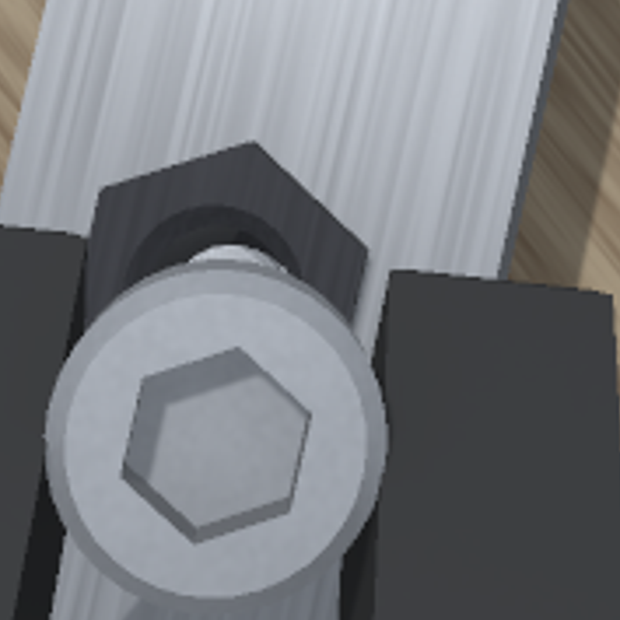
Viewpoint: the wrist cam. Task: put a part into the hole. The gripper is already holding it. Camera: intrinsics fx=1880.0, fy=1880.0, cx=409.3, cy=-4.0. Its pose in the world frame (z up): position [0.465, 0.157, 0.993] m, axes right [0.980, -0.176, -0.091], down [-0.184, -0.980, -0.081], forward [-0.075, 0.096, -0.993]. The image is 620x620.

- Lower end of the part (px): [232, 311]
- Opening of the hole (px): [213, 297]
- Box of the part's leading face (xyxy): [167, 246, 297, 376]
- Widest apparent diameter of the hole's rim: 142 px
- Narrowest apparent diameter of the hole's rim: 138 px
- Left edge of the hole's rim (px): [144, 297]
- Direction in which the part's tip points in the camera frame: [-0.08, 0.06, 1.00]
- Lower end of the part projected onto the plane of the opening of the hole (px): [251, 302]
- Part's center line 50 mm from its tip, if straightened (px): [83, 380]

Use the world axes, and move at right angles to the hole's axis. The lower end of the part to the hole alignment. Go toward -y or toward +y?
+y

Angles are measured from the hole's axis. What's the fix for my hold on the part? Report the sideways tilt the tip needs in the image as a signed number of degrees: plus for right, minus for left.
10°

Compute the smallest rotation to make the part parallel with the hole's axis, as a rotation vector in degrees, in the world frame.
[-3, -9, 0]

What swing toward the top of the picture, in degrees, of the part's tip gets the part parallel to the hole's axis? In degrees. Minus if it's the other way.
-1

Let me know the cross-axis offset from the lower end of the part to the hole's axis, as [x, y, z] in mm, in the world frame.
[-3.4, 1.1, 0.0]
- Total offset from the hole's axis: 0.4 cm
